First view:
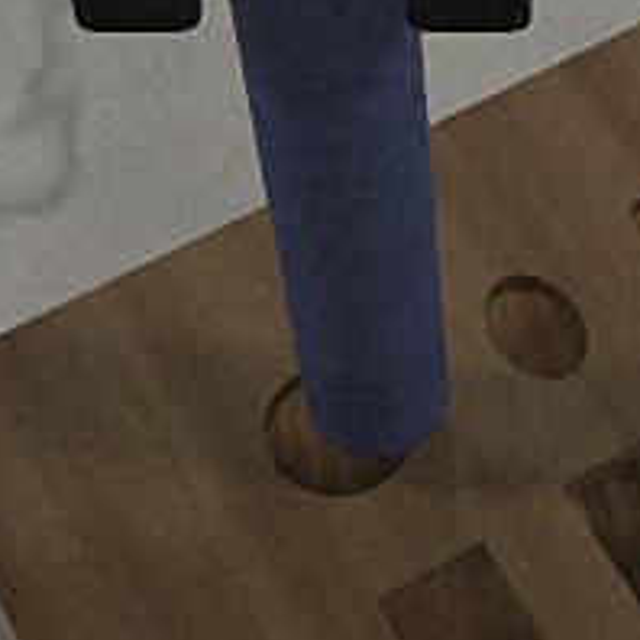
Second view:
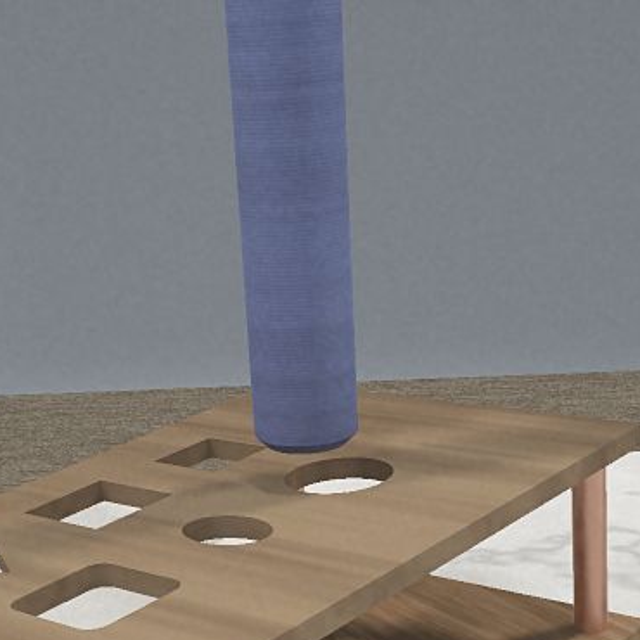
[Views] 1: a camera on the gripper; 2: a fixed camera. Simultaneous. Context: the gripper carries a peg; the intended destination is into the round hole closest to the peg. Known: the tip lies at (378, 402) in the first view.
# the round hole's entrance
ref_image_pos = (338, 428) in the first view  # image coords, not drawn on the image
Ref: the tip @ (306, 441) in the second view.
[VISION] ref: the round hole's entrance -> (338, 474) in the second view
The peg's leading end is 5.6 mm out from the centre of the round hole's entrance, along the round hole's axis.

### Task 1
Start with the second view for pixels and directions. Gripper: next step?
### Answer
Swing the peg's rear end 2 degrees left, pivoting on its tip. Shift the peg 3.9 mm right and 1.3 mm farther from the camera. Then guide it straight in.
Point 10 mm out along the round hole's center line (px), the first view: (333, 380)
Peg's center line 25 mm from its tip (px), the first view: (359, 264)
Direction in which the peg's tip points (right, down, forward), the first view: [0.04, 0.50, 0.87]
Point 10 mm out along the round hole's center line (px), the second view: (332, 404)
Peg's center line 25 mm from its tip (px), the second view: (296, 256)
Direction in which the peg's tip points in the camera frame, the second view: [0.07, 0.91, 0.41]
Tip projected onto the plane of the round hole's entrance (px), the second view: (310, 480)
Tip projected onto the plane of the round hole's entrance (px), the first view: (379, 429)
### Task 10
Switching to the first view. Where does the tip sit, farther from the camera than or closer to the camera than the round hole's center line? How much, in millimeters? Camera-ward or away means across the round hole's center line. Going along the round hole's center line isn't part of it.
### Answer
0.5 mm closer
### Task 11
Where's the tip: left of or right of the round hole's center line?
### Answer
Right
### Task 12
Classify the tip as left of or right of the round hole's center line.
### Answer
Right
